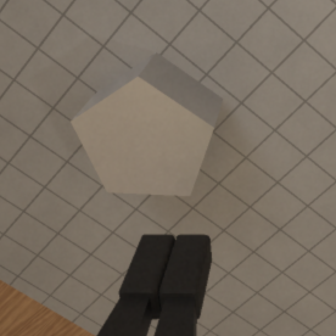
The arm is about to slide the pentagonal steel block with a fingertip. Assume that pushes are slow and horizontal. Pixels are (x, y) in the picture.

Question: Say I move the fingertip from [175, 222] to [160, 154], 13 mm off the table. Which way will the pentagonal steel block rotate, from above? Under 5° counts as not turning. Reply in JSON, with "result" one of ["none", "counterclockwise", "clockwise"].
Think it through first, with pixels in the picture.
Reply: In the picture, it goes mostly up.
The center of mass is at [152, 128]. Projected to the push's height, it's at [155, 124].
The push's line passes through the center of mass.
Pushing up, through the center of mass, slides it with almost no turn.
Answer: {"result": "none"}
